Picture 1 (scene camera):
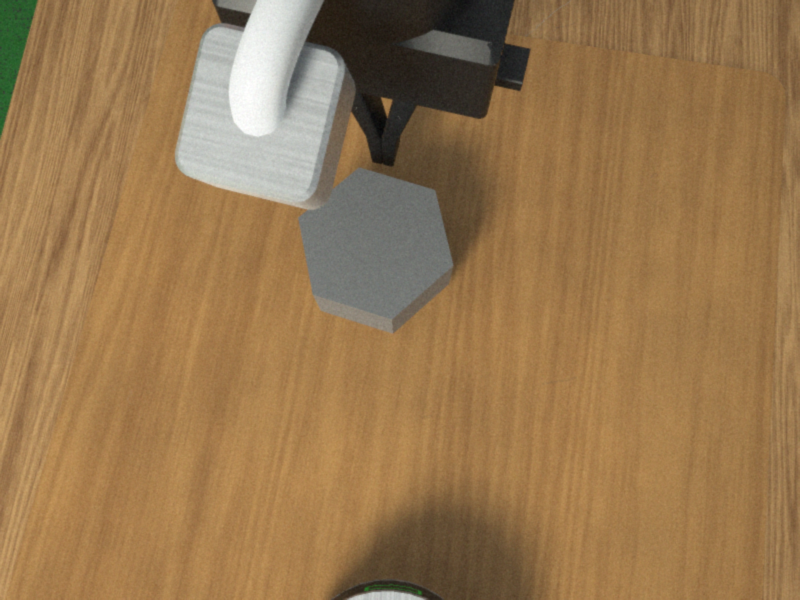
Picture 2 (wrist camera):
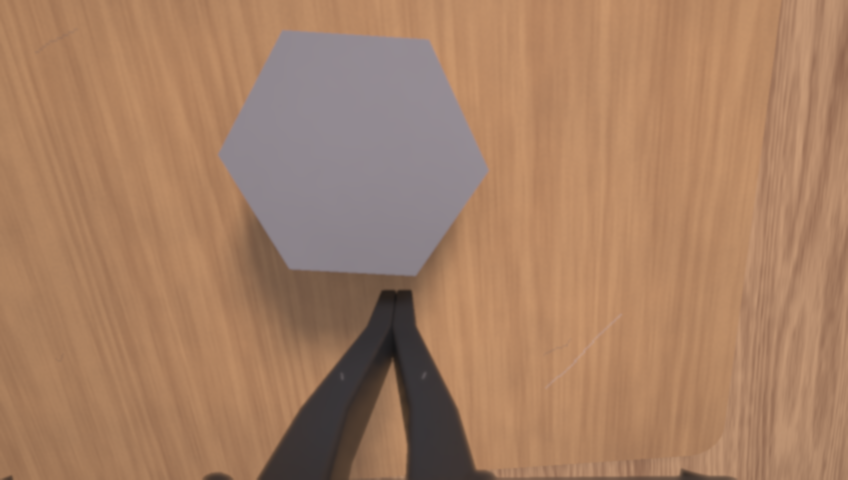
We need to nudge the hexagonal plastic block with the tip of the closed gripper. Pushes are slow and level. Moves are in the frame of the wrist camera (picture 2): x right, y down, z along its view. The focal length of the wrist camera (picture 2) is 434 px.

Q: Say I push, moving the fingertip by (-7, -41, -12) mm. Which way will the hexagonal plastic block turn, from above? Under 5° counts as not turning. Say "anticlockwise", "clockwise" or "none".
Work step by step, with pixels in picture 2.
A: The push goes from (397, 306) to (373, 191).
In picture 2, it goes mostly up.
The center of mass is at (362, 156).
The push's line passes through the center of mass.
Pushing up, through the center of mass, slides it with almost no turn.
Answer: none

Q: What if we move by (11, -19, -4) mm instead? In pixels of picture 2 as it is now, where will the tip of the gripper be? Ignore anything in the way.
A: (426, 256)

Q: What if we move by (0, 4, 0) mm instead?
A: (397, 318)

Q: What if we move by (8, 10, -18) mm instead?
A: (418, 347)
